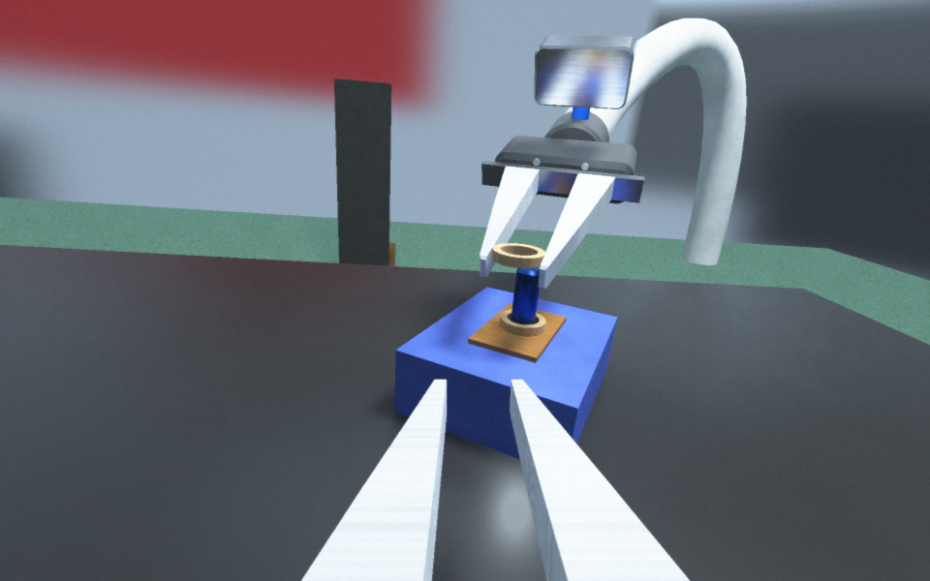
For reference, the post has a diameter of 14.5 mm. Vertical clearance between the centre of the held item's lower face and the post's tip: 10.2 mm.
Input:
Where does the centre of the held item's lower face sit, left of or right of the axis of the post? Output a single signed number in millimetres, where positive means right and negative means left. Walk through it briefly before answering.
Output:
Bottom at [518, 260], post at [529, 268]
Gap along the axis ≈ 10.2 mm
Pushed straight on, it lands at [515, 279]
Its miss has a component of 12.3 px left
Scale that way ≈ 1.83 px/mm
Offset = 12.3 / 1.83 = 6.7 mm
Answer: -6.7
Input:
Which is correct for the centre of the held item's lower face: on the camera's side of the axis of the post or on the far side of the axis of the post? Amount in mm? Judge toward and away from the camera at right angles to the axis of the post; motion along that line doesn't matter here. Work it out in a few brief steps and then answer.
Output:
Bottom at [518, 260], post at [529, 268]
Gap along the axis ≈ 10.2 mm
Pushed straight on, it lands at [515, 279]
Its miss has a component of 12.3 px towards the camera
Scale that way ≈ 0.54 px/mm
Offset = 12.3 / 0.54 = 22.8 mm
Answer: camera's side, 22.8 mm
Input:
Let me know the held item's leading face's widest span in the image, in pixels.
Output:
53 px
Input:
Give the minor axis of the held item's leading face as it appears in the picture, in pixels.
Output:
15 px
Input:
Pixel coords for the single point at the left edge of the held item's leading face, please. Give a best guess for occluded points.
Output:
[491, 257]
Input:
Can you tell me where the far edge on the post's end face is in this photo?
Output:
[529, 265]
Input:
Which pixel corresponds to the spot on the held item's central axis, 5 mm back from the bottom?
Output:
[519, 251]
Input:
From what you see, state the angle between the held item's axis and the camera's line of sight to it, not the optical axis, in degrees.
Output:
74°
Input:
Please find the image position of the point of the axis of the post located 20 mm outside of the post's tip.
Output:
[533, 234]
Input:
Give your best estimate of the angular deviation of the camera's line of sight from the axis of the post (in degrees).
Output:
74°
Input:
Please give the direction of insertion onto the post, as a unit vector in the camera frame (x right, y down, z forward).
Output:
[-0.07, 0.94, 0.34]
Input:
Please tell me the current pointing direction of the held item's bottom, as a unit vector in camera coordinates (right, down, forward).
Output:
[-0.07, 0.93, 0.35]
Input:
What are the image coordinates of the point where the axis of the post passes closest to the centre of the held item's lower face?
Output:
[531, 251]
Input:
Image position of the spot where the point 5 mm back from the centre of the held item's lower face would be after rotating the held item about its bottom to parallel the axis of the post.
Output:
[519, 251]
